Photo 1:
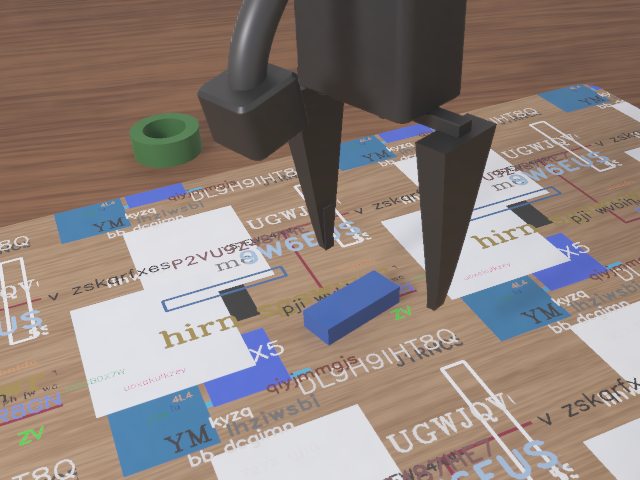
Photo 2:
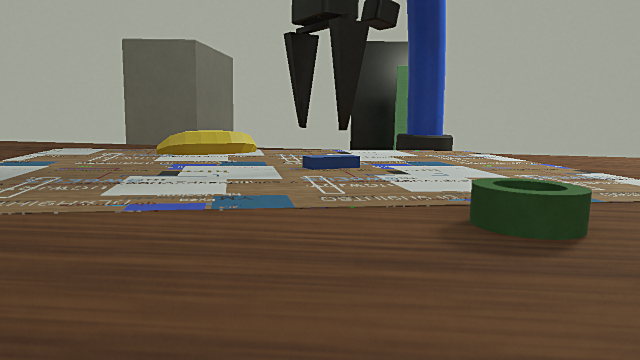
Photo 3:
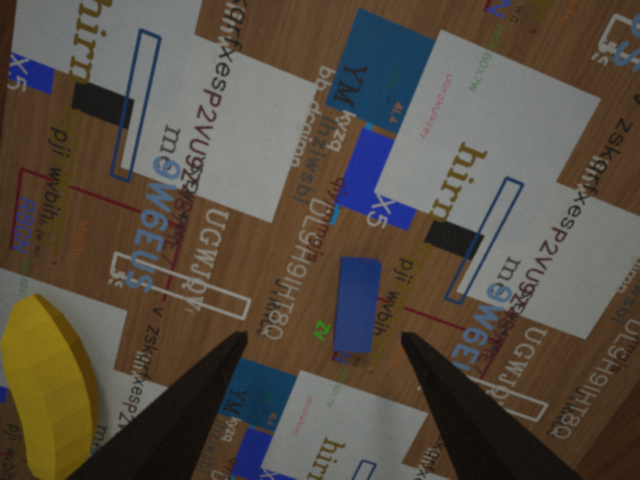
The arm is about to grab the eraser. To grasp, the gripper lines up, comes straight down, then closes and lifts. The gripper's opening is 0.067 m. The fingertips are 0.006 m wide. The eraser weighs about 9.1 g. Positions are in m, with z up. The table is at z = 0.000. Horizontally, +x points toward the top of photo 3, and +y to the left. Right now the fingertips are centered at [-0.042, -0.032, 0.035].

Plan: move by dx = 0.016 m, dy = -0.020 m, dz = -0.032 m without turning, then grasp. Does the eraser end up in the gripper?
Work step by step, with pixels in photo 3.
Open fingertips: [298, 278] and [421, 278]
Their height above the table: 0.004 m
Way in: clear.
The fingers overlap it by 0.007 m from their tips.
Width at the pads: 0.020 m
Once gripped, the pads press on it about 5° from head-on.
Weight: about 9.1 g
Center of mass: [355, 304], 0.015 m horizontally from the middle of where it's gripped
The pads can hold that.
Answer: Yes

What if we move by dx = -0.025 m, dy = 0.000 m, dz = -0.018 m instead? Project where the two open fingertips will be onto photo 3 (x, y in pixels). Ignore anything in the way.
[260, 360] and [387, 361]

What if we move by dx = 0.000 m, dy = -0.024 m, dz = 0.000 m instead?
[301, 337] and [456, 338]

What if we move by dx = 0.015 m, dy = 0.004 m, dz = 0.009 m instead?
[229, 314] and [400, 314]
